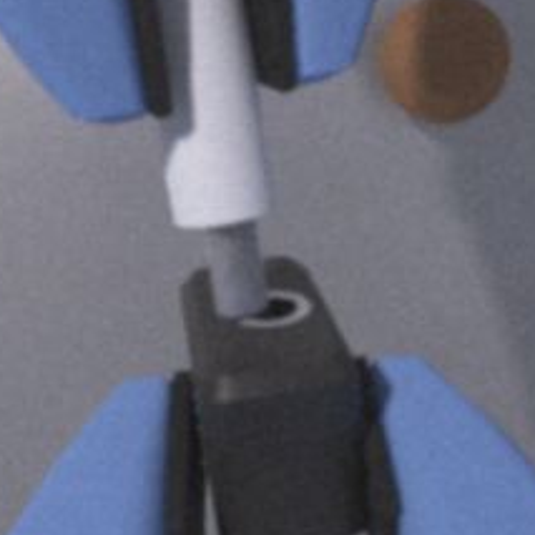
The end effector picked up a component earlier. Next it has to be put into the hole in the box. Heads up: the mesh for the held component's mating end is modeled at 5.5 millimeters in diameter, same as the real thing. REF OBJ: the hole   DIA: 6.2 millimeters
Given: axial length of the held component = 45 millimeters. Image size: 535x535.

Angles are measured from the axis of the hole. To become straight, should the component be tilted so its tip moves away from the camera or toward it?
It should be tilted so its tip moves away from the camera.
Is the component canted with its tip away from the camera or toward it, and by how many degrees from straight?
Tip toward the camera, 7.6°
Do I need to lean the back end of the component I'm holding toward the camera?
Yes.
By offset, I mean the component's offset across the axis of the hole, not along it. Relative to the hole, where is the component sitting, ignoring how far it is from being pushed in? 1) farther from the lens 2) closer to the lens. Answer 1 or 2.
2
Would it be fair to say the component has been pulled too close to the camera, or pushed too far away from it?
pulled
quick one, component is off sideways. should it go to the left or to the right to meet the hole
to the right
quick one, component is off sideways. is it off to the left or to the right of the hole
to the left
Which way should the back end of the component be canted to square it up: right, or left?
It should be canted right.
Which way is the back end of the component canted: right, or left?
It's canted left.
